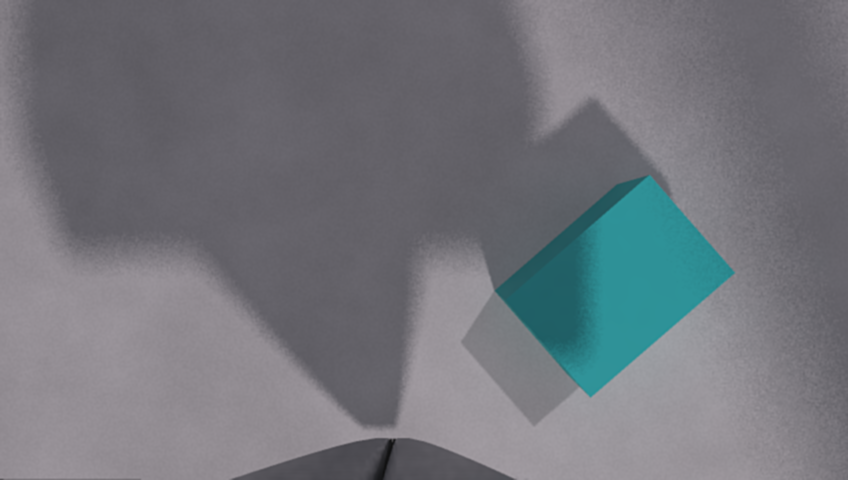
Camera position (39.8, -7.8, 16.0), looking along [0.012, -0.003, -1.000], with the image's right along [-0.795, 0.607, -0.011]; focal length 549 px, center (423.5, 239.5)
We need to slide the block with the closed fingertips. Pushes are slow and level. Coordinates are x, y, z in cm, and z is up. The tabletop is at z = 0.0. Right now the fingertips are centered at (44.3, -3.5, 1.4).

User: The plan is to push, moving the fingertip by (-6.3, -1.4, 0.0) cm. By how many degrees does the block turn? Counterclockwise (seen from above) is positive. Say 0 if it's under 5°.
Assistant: -31

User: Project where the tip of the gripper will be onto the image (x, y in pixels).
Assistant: (547, 284)
